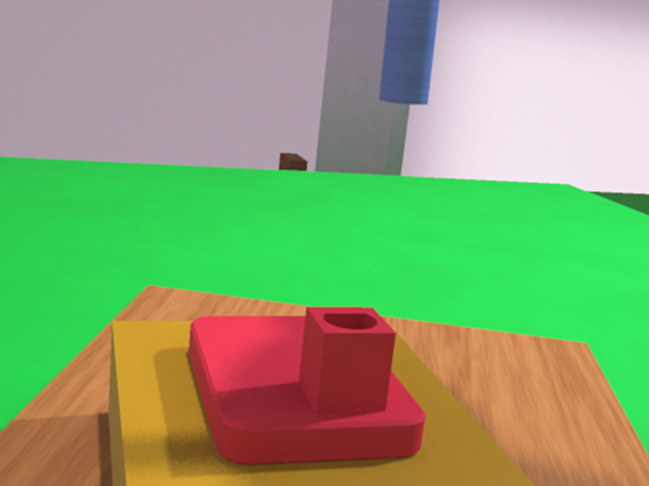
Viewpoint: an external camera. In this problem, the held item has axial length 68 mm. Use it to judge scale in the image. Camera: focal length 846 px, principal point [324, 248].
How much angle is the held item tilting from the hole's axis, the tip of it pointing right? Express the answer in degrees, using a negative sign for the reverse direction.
1

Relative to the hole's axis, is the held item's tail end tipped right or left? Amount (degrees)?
1° left

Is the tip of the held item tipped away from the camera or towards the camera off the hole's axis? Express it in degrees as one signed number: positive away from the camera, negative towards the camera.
0

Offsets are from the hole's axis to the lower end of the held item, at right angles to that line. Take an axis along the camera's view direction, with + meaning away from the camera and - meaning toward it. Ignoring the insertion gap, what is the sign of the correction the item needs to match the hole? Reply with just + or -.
-

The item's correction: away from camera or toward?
Toward the camera.
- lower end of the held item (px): [403, 101]
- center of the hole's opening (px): [350, 319]
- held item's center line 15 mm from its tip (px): [410, 36]
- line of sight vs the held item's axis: 85°
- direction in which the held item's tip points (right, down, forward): [-0.08, 0.96, 0.26]
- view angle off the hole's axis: 70°
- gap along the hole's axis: 5.16 cm
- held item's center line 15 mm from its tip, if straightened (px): [411, 36]
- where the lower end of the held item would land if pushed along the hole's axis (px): [377, 306]
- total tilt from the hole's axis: 1°
